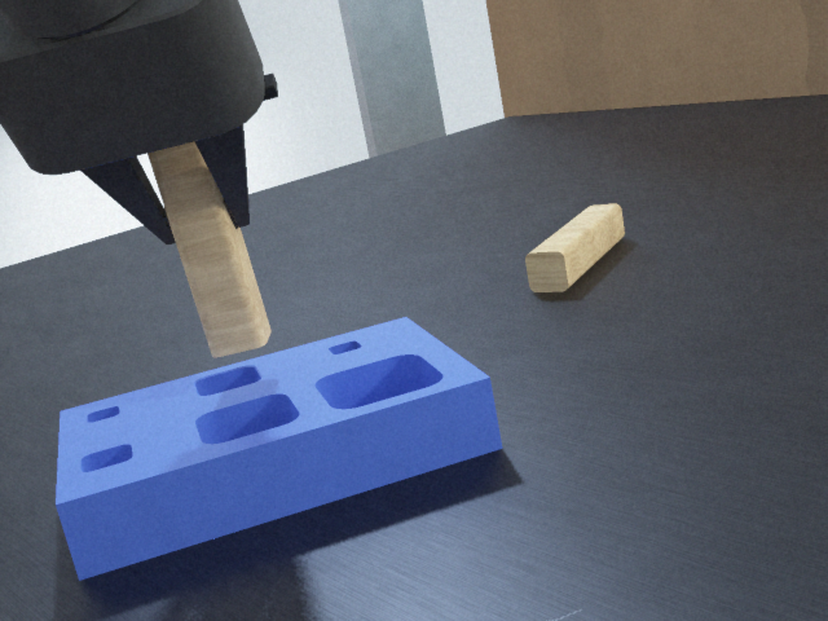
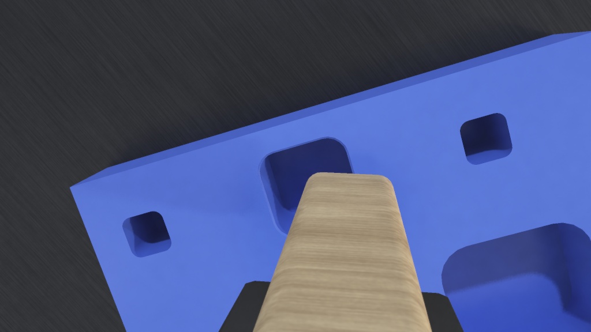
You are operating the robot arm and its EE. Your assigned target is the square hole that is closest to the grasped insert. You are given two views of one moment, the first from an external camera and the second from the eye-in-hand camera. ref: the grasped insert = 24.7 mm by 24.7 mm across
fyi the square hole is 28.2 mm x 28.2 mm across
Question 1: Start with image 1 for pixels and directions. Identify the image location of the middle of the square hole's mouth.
[227, 380]

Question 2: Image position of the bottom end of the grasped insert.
[242, 343]

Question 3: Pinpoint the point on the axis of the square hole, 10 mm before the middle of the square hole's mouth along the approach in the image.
[222, 359]

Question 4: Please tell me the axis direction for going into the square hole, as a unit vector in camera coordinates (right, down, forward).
[0.19, 0.94, 0.27]

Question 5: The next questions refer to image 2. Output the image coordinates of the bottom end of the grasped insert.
[348, 215]

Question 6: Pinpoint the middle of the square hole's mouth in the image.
[310, 188]

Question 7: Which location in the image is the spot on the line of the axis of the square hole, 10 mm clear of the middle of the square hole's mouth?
[309, 196]

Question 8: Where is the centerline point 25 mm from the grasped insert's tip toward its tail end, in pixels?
[346, 247]

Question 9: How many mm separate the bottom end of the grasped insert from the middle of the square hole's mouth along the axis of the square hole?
16.6 mm

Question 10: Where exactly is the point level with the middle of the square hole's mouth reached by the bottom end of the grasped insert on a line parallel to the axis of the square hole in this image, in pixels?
[345, 200]

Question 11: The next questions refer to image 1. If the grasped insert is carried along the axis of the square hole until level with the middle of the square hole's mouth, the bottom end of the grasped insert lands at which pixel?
[250, 378]

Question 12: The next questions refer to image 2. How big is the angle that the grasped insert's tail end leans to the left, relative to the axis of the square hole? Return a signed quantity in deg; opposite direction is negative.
3.2

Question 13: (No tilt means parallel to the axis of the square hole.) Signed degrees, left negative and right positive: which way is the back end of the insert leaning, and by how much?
-3.2°

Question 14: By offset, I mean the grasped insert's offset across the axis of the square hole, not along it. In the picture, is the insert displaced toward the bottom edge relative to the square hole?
Yes

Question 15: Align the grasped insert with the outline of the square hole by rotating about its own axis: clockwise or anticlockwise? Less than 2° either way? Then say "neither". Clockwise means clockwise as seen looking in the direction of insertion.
Anticlockwise
